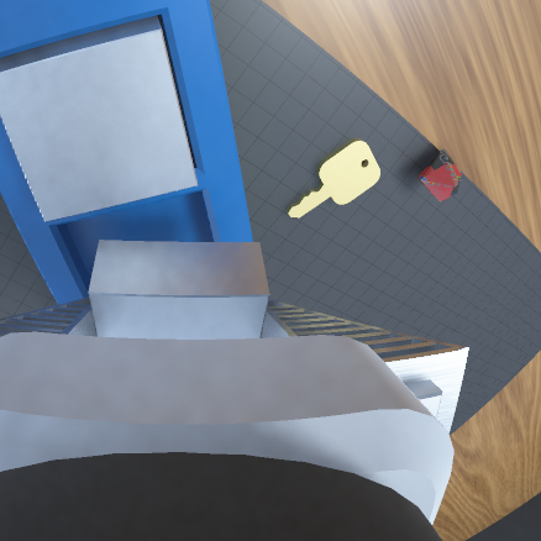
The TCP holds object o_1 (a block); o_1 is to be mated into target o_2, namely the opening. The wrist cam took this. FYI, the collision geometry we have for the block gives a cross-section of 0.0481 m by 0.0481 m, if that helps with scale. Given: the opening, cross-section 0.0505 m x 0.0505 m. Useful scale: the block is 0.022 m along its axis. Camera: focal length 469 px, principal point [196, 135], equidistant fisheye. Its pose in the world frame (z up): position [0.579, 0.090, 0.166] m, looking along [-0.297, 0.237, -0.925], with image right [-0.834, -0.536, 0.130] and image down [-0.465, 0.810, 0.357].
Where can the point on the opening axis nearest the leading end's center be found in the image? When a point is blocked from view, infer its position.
[150, 298]
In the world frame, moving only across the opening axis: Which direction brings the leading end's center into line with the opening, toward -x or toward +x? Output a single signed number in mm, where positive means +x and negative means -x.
7.3
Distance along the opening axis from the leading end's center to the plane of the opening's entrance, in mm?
16.0 mm
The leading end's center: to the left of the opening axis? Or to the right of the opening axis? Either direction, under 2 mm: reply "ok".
Right
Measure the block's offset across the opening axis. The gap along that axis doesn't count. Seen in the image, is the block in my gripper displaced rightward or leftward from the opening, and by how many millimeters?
Rightward, 9.4 mm
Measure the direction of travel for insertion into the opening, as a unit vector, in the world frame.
[0.06, -0.06, -1.00]
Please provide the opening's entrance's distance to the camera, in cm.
17.0 cm
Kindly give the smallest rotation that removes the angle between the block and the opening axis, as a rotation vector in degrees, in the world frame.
[6, -5, 1]
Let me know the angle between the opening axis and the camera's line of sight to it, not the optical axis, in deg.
42
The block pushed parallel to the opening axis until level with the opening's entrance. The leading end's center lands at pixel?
[173, 263]
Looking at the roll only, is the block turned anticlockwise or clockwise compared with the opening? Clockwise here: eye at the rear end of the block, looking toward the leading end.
Clockwise
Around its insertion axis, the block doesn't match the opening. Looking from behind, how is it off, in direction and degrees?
Clockwise by 13°
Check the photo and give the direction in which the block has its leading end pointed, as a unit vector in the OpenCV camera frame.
[-0.02, -0.48, 0.88]
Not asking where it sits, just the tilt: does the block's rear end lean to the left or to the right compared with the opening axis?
Left
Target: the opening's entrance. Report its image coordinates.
[147, 267]
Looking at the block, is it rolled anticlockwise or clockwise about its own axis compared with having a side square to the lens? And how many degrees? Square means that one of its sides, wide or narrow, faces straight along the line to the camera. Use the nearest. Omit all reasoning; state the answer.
0 deg
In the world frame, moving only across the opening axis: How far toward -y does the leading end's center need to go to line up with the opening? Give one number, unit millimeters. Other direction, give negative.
-5.9
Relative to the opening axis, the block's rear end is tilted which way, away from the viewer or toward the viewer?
Away
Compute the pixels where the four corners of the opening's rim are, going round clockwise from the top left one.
[55, 228], [203, 193], [227, 297], [102, 325]
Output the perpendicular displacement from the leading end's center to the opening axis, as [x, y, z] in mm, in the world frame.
[7.3, 5.9, 0.1]
